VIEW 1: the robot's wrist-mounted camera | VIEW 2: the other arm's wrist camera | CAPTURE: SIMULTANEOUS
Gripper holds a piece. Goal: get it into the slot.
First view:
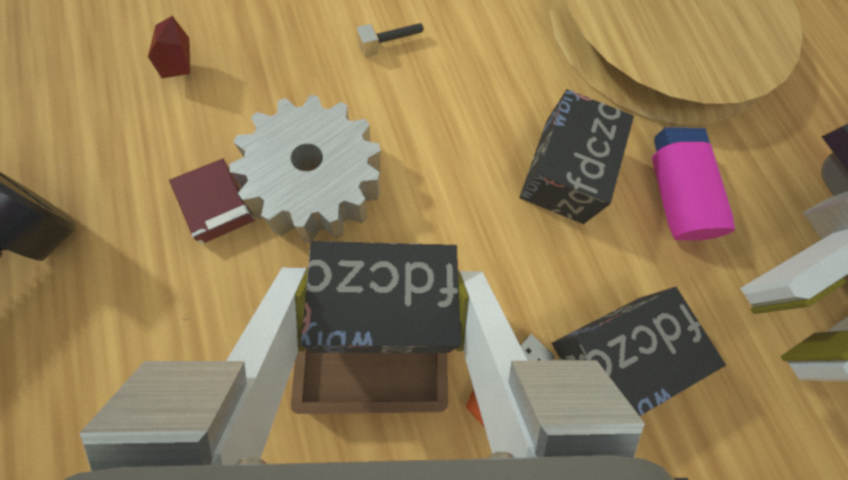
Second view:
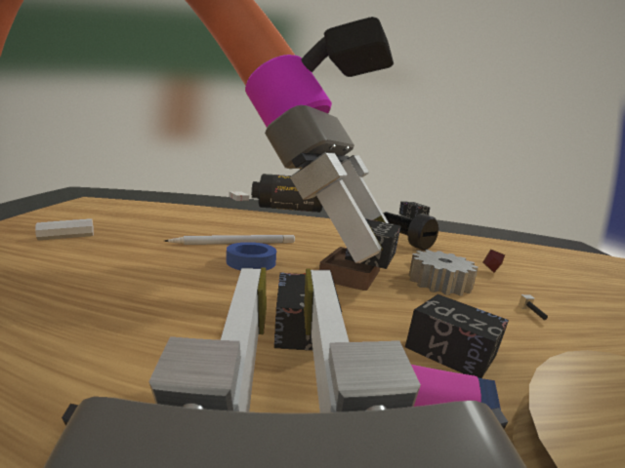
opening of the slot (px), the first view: [372, 353]
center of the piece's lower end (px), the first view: [383, 307]
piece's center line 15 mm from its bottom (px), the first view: [383, 297]
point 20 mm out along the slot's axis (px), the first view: [370, 349]
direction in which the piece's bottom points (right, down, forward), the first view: [-0.10, 0.34, 0.93]
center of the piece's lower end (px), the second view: [371, 256]
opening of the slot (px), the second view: [353, 258]
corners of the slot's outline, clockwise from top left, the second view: [324, 262], [342, 248], [378, 255], [365, 271]
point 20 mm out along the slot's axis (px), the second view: [356, 233]
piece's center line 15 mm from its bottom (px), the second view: [375, 237]
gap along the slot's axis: 6.0 mm
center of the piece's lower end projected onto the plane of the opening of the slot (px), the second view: [370, 263]
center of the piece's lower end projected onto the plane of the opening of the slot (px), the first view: [383, 309]
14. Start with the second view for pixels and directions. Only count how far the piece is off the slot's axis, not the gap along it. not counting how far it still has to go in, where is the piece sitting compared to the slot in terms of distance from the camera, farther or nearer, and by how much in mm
nearer, 6.1 mm
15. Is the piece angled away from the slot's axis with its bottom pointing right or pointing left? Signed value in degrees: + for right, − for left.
-2
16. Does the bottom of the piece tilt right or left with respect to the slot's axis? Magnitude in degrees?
left, 2°
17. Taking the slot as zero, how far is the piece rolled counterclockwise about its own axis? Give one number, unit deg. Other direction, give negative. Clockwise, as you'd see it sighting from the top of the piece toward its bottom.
0
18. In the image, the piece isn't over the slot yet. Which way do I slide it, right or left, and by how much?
Left, 13.9 mm
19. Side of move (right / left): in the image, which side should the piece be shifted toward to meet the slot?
Left
